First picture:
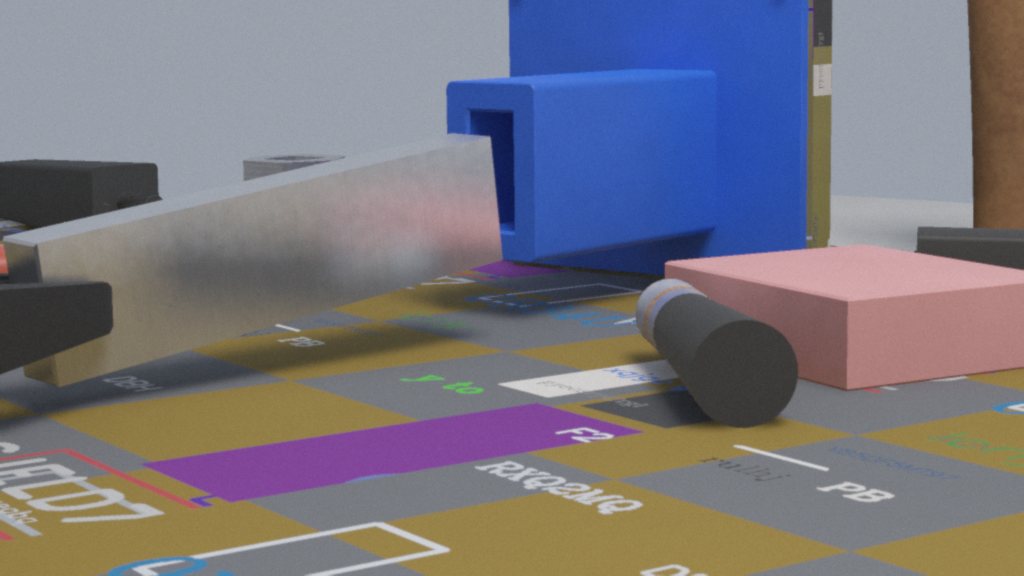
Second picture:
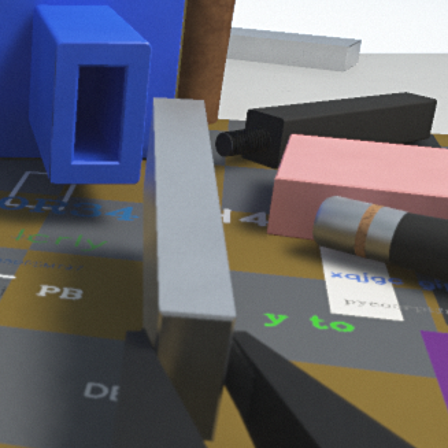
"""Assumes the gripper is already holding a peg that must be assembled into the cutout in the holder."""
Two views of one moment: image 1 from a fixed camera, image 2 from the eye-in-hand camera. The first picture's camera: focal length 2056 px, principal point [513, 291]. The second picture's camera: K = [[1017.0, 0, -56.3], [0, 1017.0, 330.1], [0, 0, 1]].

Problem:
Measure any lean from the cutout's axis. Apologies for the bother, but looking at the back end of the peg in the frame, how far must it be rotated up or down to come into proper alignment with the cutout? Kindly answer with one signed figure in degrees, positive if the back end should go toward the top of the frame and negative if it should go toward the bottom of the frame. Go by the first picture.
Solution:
+6°
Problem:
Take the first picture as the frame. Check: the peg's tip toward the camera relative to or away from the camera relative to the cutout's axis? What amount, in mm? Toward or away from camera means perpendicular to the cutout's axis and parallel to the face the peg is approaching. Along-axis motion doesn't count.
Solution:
17.4 mm toward
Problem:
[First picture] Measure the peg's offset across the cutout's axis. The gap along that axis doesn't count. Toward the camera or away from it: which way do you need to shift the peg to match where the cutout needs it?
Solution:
Away
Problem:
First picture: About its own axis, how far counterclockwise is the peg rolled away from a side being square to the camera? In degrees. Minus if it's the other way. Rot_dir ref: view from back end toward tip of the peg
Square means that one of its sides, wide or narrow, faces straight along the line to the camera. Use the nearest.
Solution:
-14
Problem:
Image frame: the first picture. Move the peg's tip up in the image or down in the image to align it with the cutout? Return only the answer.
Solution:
Up
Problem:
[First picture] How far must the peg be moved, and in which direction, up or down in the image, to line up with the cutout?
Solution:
5.7 mm up
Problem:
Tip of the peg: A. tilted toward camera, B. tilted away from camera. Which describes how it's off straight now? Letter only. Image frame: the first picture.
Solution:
A
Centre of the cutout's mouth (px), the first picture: [490, 171]
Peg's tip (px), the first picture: [479, 195]
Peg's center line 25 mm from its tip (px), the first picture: [397, 217]
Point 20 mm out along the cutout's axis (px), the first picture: [438, 177]
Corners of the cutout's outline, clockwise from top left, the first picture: [467, 111], [511, 112], [512, 232], [469, 228]
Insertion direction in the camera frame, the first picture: [0.63, -0.12, 0.76]
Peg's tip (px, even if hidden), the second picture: [172, 147]
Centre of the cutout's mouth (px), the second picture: [99, 115]
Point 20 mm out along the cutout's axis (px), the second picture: [108, 131]
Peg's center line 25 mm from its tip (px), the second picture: [174, 181]
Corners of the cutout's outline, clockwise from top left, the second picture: [79, 67], [125, 67], [118, 162], [73, 161]
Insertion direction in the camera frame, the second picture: [-0.01, -0.43, 0.90]
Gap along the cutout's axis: 25.8 mm
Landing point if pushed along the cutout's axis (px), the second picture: [155, 125]
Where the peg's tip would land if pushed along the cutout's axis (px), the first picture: [546, 187]
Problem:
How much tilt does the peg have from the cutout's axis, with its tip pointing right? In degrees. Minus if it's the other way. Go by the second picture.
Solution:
+10
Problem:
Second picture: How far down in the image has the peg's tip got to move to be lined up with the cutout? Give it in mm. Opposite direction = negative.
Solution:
-3.2
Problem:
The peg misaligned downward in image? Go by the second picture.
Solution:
Yes
